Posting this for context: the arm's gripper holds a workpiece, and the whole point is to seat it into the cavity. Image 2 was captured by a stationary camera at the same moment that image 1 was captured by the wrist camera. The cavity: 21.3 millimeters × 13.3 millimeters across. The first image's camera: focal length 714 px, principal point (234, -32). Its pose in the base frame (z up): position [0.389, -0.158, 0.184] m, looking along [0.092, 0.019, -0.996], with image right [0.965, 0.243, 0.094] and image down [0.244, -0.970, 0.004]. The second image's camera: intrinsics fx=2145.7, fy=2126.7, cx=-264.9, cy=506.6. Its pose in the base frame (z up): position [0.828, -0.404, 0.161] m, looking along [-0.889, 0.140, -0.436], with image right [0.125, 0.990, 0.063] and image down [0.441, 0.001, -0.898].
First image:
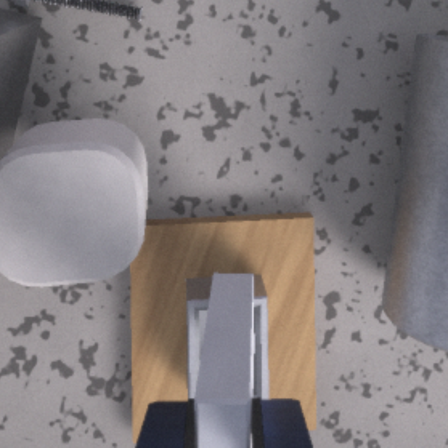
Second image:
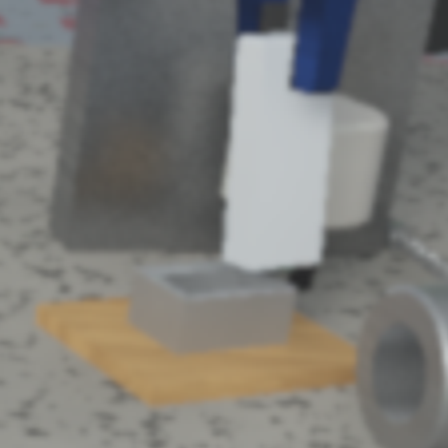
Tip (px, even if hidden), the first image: (233, 308)
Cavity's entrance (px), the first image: (228, 356)
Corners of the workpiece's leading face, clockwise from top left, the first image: (216, 274), (250, 274), (251, 342), (217, 342)
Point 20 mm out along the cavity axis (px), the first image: (236, 408)
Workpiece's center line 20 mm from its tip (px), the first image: (229, 358)
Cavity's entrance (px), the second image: (215, 277)
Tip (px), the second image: (271, 264)
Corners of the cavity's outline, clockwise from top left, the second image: (154, 270), (240, 263), (277, 284), (189, 292)
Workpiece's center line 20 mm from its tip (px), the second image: (278, 168)
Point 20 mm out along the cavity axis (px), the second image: (231, 184)
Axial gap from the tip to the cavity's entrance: 2 mm
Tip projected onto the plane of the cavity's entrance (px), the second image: (269, 275)
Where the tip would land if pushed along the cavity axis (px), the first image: (233, 303)
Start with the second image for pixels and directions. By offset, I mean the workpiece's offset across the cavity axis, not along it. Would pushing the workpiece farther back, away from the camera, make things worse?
Yes
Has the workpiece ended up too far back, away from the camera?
Yes
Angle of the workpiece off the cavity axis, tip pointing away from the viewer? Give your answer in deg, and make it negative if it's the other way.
-5
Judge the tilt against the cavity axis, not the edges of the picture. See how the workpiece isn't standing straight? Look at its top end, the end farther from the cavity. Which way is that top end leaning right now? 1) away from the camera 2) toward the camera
1
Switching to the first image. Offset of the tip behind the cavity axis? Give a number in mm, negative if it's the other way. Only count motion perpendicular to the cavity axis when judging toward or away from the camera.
-12
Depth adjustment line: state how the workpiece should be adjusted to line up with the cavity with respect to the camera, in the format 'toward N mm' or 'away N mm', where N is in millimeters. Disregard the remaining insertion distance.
away 12 mm
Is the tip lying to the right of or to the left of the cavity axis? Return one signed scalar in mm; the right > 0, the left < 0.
3
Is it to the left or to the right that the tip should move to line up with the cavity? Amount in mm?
3 mm left
